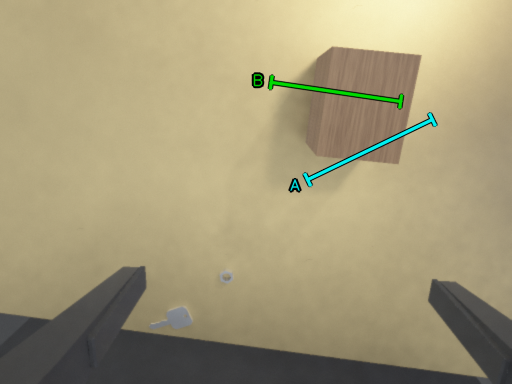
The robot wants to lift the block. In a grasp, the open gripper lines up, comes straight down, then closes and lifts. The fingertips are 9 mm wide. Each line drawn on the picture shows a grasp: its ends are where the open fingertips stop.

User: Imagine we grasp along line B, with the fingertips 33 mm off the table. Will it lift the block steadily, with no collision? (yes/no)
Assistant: yes
